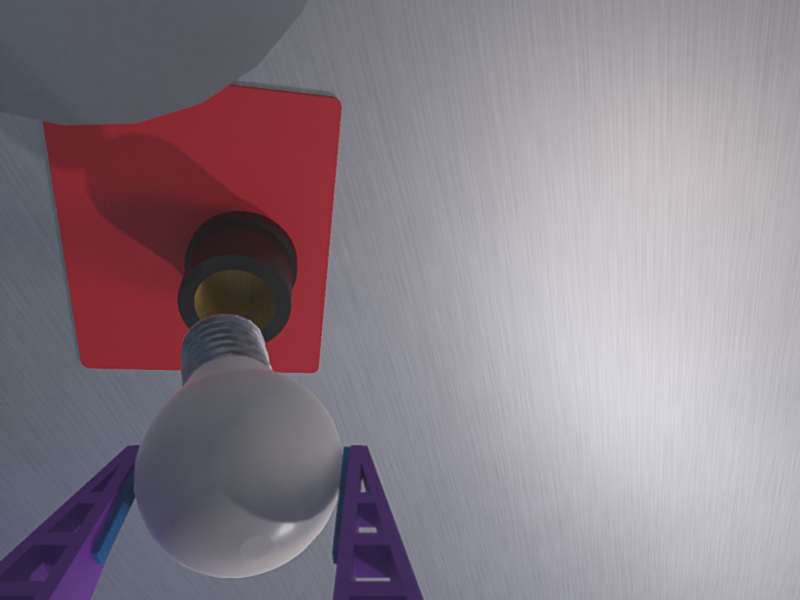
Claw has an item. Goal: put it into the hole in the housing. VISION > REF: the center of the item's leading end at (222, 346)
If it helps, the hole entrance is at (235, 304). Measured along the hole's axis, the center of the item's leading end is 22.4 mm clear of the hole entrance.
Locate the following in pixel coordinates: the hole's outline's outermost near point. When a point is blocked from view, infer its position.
(241, 270)
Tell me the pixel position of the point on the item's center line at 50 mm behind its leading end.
(240, 451)
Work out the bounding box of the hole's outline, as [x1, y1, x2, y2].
[194, 269, 275, 336]
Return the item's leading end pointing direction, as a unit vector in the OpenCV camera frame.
[-0.34, -0.46, 0.82]
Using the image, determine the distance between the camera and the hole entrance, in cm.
21.3 cm
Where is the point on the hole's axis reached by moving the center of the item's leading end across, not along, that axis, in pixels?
(228, 340)
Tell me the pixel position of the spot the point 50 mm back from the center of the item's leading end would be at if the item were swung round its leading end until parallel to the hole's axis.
(200, 462)
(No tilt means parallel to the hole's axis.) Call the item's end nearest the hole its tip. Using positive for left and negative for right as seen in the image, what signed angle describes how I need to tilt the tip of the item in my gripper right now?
-10.4°
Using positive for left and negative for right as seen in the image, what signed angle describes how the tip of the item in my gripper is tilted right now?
10.4°
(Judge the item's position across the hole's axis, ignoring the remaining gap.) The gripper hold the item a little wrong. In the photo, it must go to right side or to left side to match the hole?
Right side
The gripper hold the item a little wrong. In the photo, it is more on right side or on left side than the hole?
Left side
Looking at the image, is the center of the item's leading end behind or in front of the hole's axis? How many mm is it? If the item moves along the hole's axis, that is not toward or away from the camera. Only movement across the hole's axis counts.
Behind, 2.7 mm
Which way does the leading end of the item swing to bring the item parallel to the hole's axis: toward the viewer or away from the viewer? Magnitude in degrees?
Toward, 4.7°
